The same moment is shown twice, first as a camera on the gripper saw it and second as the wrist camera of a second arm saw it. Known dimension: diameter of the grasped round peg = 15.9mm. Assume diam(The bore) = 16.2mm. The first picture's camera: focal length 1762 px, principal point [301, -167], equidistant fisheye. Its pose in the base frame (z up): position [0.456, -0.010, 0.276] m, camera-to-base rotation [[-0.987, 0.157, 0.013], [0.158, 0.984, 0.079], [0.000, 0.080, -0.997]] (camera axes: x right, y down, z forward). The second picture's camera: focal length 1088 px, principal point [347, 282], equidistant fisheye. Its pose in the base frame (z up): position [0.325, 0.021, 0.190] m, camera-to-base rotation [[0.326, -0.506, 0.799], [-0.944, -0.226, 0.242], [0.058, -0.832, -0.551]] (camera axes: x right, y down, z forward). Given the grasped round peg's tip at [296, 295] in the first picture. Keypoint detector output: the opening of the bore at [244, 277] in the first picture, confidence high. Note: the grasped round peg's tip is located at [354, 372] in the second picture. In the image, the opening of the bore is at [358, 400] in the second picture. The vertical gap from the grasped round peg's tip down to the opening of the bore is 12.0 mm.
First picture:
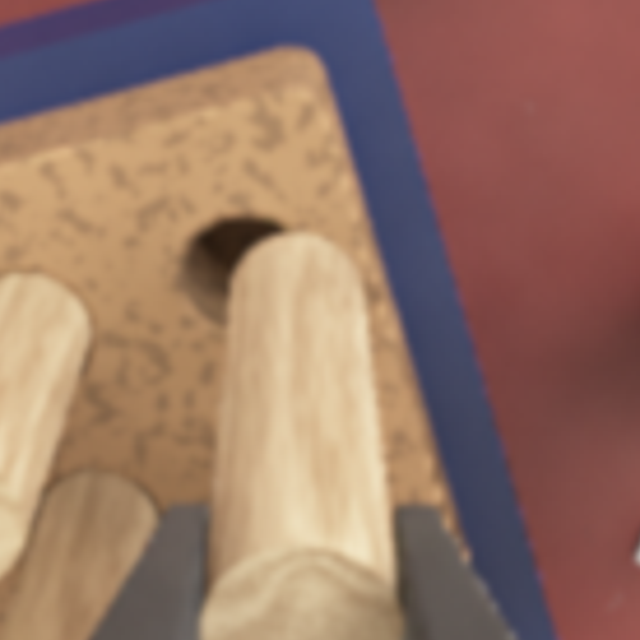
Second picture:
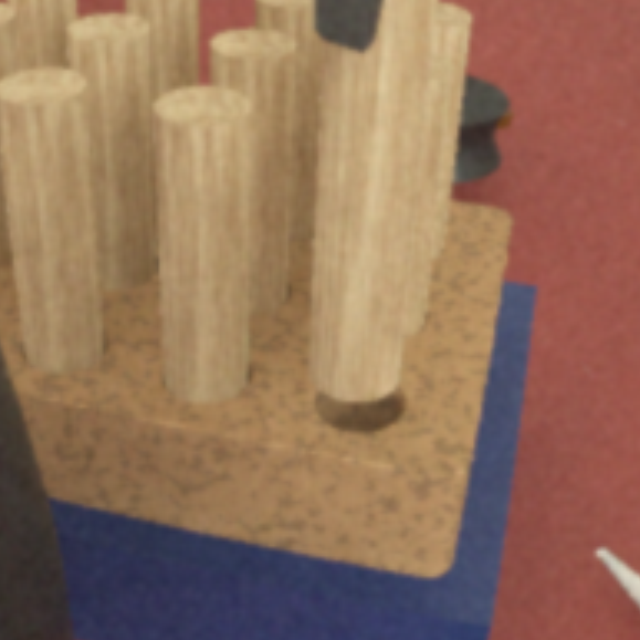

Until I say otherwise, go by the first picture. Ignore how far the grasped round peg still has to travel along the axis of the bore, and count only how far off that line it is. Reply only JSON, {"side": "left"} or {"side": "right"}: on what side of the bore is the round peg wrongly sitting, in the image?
{"side": "right"}
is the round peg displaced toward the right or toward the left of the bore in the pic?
toward the right
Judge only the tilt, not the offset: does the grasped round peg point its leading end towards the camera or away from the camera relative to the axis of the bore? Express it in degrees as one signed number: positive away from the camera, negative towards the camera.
0
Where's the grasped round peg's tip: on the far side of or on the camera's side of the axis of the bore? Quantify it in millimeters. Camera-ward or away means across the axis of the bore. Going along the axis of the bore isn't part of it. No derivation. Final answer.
Camera's side, 2 mm
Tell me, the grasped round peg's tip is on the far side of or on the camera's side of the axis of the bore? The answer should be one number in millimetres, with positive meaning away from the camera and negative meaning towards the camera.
-2
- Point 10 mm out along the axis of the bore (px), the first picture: [241, 303]
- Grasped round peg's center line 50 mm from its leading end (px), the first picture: [299, 469]
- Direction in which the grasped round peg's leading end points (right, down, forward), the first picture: [-0.01, -0.08, 1.00]
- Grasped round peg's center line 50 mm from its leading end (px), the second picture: [373, 109]
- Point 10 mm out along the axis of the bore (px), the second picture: [361, 358]
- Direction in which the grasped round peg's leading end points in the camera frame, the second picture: [-0.05, 0.83, 0.56]
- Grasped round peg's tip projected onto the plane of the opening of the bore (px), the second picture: [349, 424]
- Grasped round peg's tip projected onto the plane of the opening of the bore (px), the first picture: [296, 264]
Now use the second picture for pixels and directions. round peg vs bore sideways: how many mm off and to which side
1 mm, left
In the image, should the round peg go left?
No
